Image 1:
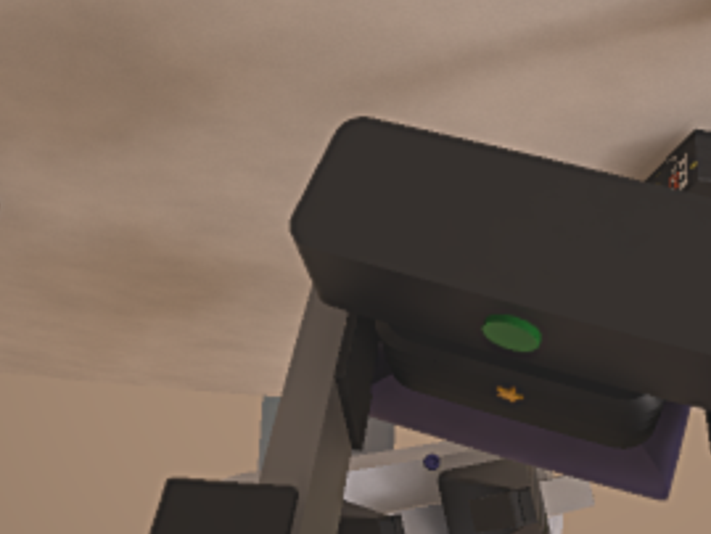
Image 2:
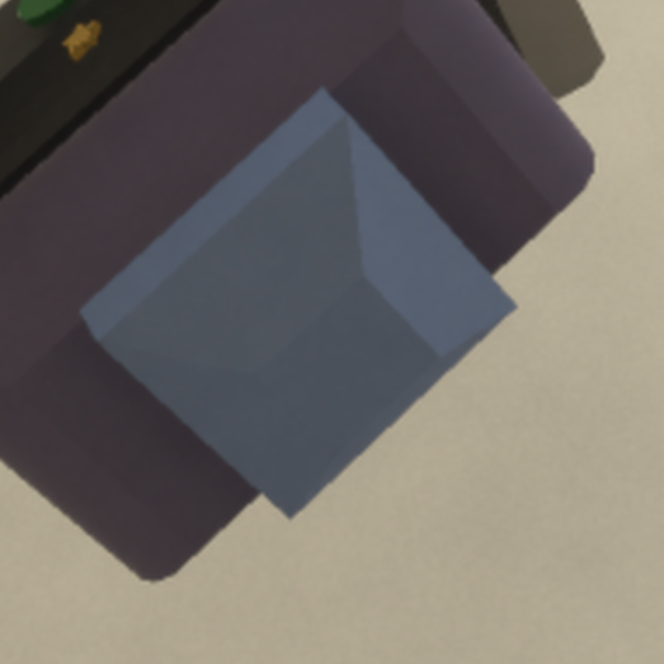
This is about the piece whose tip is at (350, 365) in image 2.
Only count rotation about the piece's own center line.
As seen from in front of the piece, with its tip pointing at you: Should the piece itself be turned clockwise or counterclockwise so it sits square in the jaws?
Clockwise
